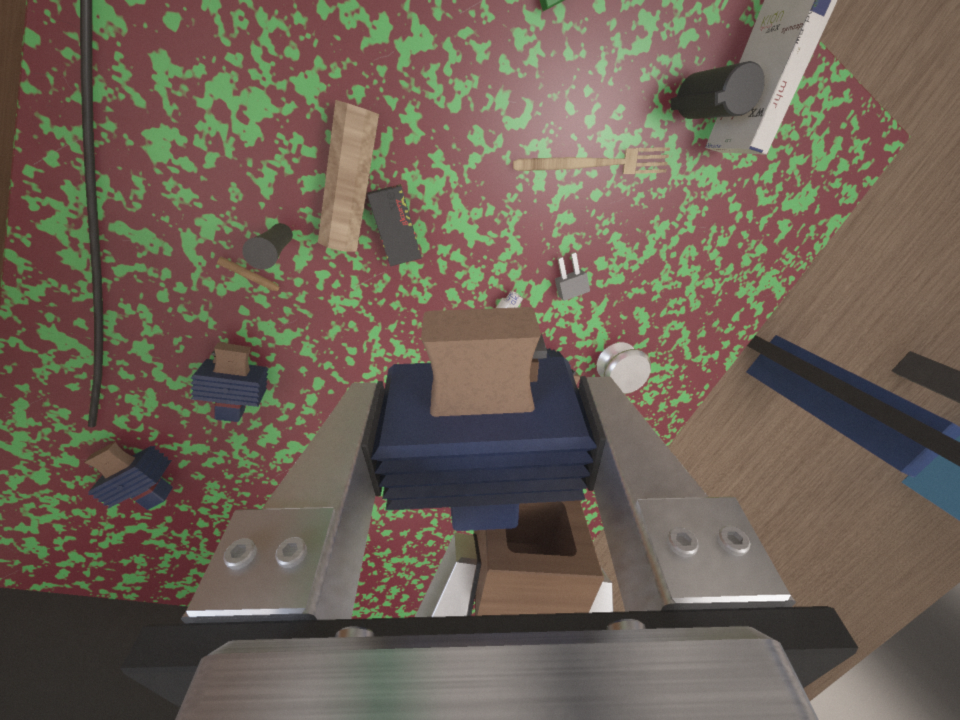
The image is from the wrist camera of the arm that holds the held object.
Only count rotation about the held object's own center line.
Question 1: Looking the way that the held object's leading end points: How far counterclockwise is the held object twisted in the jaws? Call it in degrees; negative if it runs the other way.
+2
